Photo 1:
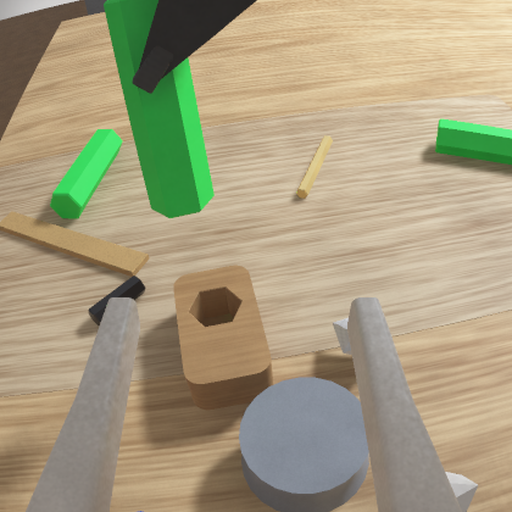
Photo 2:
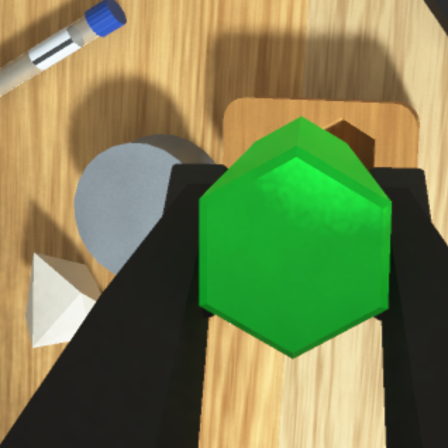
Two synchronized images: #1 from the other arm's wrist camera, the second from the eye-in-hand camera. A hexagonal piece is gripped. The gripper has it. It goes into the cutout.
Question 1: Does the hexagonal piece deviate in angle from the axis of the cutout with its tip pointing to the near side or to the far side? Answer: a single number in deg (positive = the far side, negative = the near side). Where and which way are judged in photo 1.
-12
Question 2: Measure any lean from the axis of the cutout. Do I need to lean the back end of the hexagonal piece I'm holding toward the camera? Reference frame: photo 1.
Yes.
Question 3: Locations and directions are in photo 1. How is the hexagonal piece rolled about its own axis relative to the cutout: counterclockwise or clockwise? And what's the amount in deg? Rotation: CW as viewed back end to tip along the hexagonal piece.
Counterclockwise, 1 degree
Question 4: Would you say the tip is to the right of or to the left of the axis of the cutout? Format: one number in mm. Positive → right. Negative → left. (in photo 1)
-5
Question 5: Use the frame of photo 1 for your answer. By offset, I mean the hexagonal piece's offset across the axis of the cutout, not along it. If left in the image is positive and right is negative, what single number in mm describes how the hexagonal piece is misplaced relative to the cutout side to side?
+5 mm
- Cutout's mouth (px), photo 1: (215, 306)
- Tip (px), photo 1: (183, 204)
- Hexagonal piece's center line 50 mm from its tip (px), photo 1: (160, 97)
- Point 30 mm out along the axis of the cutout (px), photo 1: (207, 266)
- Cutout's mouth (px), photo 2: (340, 156)
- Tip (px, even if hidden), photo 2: (300, 167)
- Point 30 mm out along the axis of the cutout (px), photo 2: (326, 166)
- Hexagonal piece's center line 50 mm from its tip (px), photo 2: (298, 198)
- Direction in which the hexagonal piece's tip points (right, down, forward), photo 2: [0.00, -0.12, 0.99]
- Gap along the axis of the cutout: 71 mm
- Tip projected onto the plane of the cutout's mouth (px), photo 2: (341, 143)
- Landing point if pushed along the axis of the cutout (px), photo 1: (206, 307)
